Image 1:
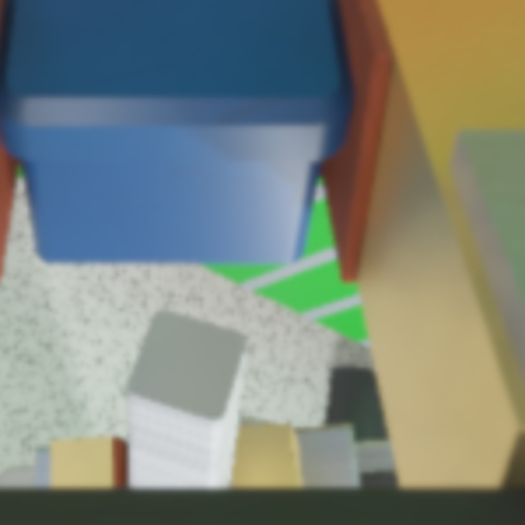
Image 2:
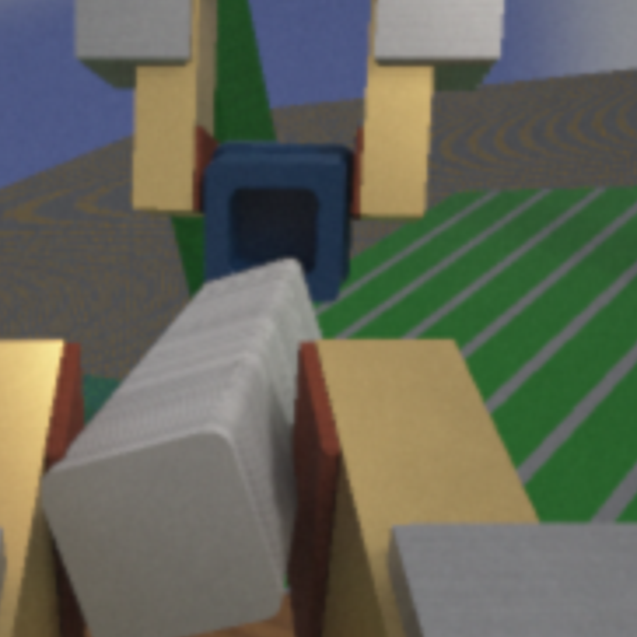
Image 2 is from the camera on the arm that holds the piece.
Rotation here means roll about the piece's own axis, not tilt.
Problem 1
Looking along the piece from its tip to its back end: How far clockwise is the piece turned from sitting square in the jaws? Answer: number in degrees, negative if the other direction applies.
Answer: 18

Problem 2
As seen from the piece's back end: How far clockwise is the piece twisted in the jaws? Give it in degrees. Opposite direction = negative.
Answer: -18

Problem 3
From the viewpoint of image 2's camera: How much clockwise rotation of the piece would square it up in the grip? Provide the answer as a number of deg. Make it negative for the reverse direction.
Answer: 18

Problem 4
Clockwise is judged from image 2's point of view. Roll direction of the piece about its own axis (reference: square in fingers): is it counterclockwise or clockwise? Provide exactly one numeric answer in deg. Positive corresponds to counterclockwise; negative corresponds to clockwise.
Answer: 18

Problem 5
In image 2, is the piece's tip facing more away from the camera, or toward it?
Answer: away
